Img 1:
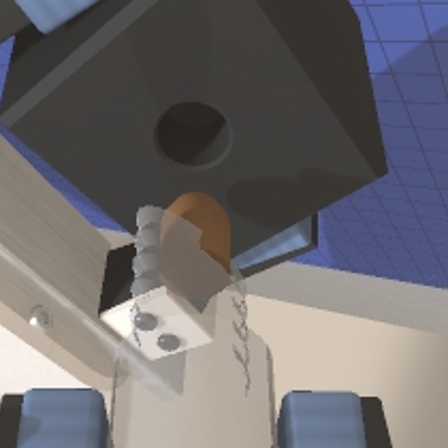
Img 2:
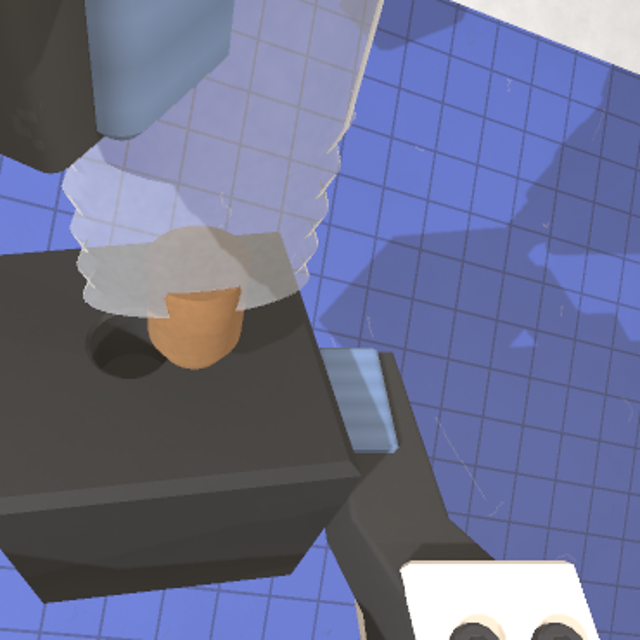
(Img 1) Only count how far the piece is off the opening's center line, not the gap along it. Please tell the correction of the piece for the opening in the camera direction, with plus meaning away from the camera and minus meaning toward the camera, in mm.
-8.2 mm
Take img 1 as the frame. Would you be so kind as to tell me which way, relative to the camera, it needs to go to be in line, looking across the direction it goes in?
Toward the camera
